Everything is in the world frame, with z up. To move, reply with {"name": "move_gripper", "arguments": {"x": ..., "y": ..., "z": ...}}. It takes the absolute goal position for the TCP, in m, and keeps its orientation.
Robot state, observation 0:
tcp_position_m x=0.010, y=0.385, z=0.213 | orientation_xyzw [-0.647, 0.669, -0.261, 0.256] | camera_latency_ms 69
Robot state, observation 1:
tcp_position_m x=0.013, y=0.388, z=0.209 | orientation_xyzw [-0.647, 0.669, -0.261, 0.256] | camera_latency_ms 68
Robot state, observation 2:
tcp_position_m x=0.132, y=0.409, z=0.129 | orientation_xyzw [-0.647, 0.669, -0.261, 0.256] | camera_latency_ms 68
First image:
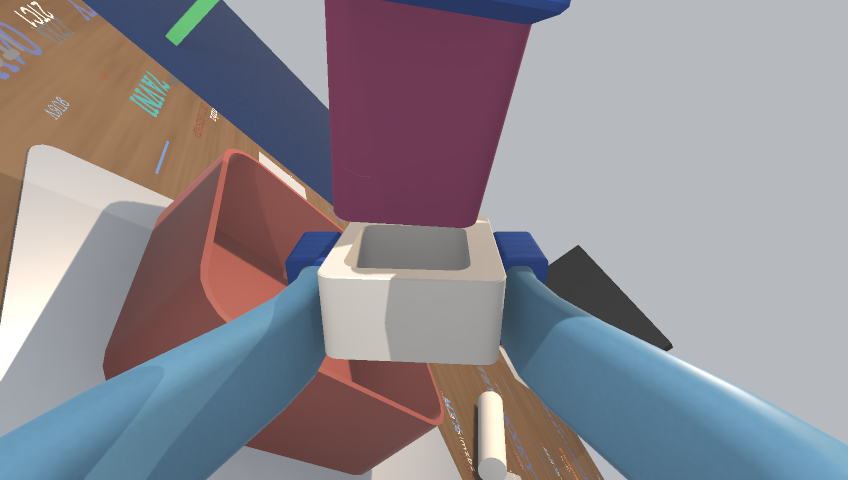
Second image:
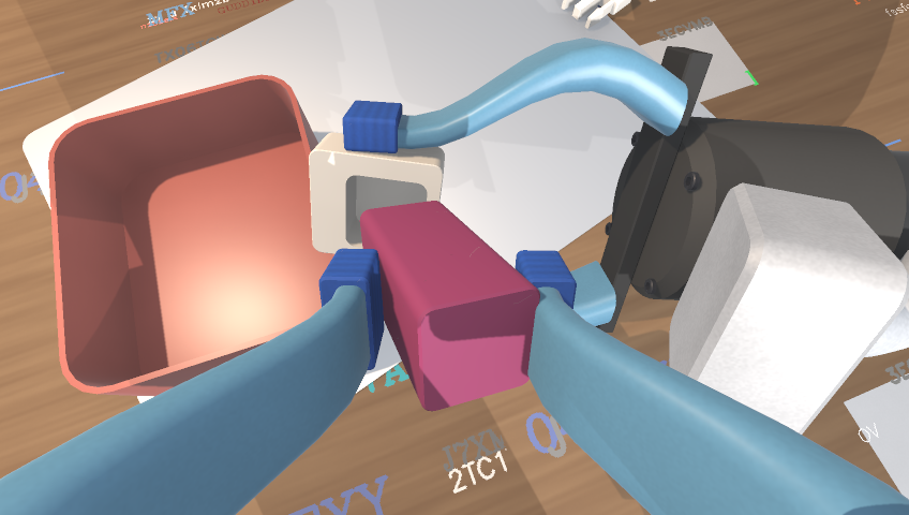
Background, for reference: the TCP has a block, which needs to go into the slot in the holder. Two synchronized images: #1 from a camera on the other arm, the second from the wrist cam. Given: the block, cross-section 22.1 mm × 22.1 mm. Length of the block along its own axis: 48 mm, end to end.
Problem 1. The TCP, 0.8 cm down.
{"name": "move_gripper", "arguments": {"x": 0.132, "y": 0.409, "z": 0.121}}
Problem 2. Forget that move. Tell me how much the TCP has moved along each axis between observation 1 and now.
x=0.119, y=0.021, z=-0.080
